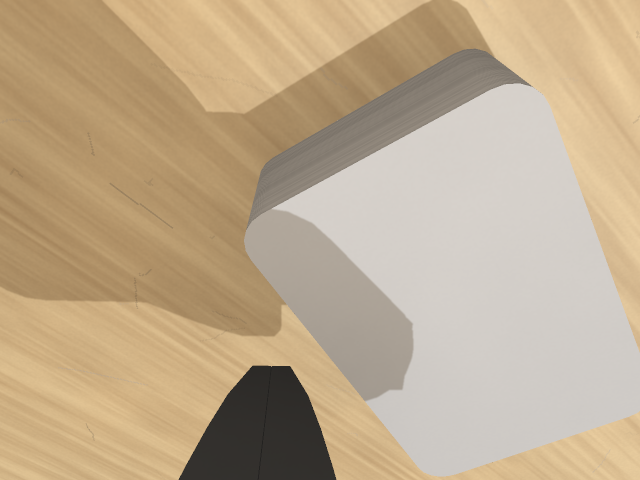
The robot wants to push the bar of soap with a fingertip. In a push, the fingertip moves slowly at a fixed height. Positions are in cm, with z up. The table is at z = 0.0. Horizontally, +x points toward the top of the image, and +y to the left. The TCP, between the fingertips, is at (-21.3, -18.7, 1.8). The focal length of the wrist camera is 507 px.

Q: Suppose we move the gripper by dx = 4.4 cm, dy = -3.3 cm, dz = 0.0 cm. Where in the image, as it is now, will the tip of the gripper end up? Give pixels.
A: (419, 234)

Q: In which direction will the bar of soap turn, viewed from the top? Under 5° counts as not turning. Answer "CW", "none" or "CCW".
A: CW
